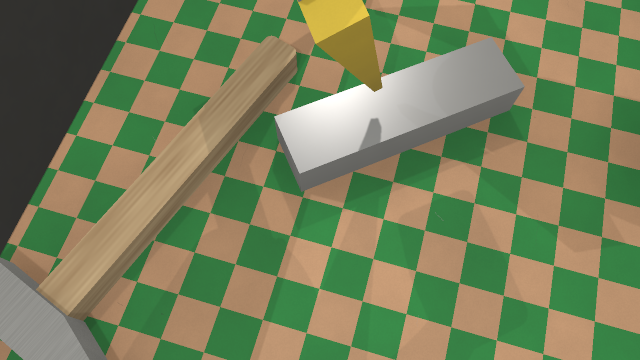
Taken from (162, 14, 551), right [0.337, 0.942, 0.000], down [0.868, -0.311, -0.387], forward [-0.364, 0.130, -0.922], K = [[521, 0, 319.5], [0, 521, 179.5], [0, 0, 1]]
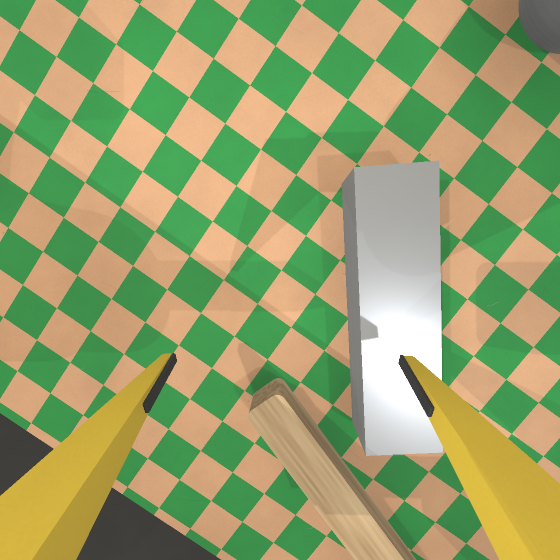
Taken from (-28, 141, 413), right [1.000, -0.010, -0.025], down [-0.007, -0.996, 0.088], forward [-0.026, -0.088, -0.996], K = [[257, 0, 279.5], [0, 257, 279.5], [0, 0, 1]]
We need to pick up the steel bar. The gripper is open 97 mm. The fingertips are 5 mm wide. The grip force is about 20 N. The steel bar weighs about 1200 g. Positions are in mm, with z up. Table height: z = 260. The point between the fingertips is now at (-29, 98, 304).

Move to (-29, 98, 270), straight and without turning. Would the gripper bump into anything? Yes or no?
Yes

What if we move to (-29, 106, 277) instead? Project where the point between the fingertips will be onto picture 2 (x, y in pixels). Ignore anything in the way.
(286, 324)

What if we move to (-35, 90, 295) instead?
(272, 366)
